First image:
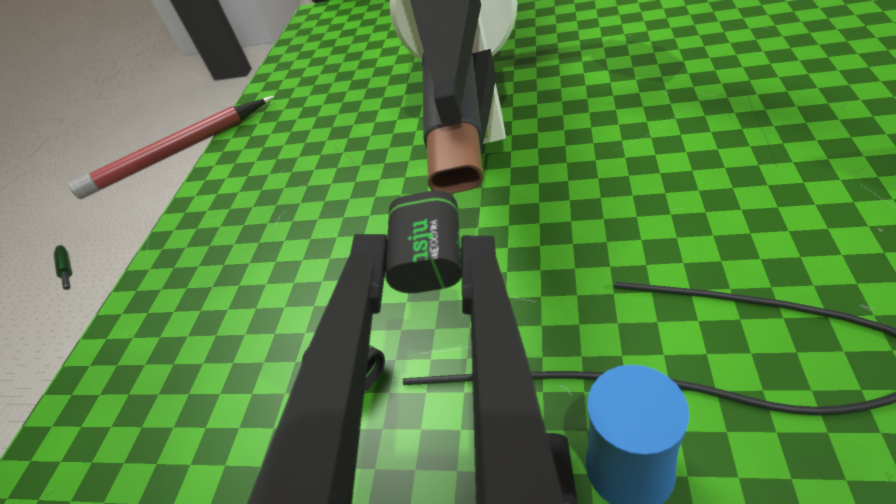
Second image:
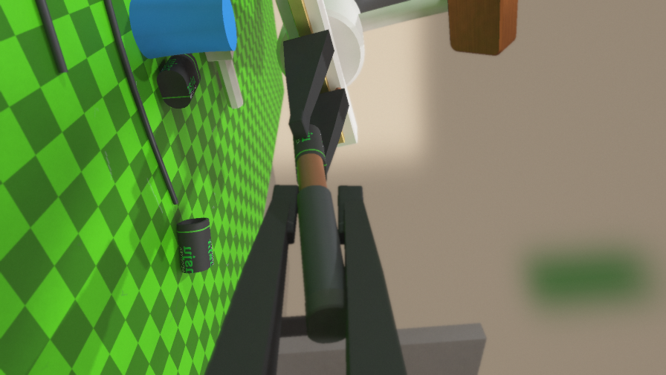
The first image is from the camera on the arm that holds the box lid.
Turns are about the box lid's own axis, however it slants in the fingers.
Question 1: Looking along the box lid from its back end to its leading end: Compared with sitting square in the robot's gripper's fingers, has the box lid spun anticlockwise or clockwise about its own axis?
anticlockwise
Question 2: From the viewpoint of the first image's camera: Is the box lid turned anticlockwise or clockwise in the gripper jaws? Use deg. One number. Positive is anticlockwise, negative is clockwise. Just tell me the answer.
+14
